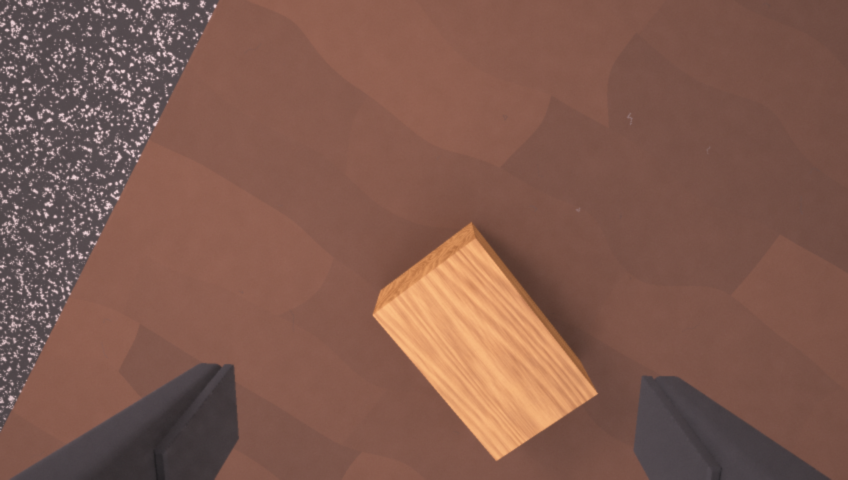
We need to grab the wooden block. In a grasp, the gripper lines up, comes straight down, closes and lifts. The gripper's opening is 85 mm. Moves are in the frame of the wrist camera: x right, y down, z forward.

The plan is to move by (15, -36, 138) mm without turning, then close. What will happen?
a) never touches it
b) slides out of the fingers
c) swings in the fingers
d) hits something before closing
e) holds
b

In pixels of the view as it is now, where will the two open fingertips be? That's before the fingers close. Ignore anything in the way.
(368, 236) and (558, 240)

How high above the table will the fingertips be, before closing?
11 mm
